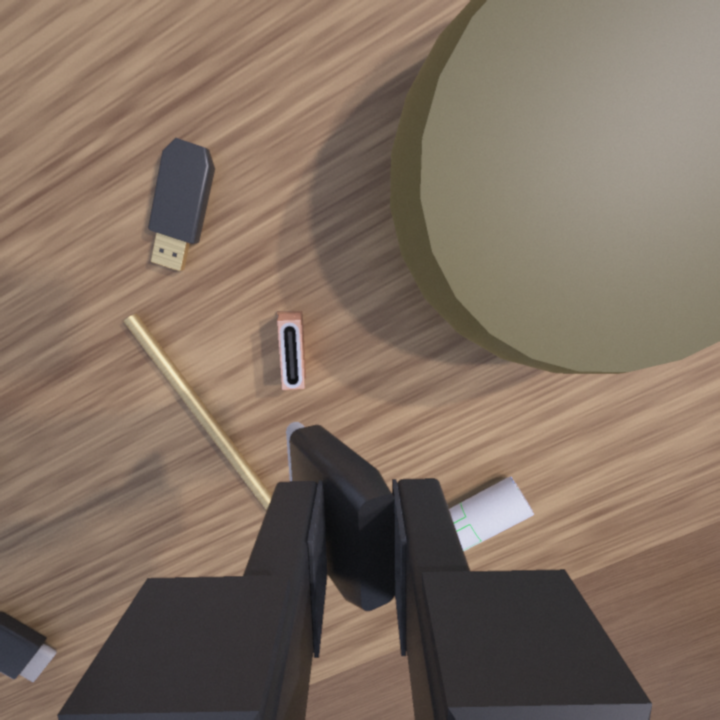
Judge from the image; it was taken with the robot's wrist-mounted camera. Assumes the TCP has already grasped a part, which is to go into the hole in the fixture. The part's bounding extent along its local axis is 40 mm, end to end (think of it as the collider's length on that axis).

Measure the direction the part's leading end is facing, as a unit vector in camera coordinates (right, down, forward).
[-0.48, -0.20, 0.85]
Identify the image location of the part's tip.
[296, 465]
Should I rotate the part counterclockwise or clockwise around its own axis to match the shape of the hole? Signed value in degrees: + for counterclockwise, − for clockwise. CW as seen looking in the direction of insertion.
0
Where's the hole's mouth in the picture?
[291, 355]
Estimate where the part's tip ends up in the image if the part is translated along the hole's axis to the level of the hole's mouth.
[298, 381]
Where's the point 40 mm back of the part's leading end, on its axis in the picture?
[378, 553]
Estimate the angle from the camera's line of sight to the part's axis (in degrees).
32°
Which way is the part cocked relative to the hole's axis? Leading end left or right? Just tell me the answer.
left
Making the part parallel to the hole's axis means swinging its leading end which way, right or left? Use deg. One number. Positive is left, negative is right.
-21
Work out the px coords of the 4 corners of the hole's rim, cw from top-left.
[282, 326], [295, 325], [299, 384], [286, 385]
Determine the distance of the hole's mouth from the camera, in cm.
18.2 cm
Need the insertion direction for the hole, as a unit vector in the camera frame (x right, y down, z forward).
[-0.12, -0.26, 0.96]
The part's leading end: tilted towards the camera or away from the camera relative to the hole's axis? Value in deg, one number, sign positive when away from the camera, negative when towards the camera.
4
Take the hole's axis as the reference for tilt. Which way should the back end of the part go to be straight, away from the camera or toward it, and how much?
Away from the camera, 4 degrees.
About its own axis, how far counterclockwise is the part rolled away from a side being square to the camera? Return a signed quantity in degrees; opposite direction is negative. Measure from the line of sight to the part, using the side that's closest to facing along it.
-34
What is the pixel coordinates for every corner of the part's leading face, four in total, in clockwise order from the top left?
[285, 424], [302, 420], [307, 504], [291, 509]
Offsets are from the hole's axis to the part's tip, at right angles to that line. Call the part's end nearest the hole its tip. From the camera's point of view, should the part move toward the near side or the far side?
Toward the near side.
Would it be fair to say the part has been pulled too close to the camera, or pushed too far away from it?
pushed
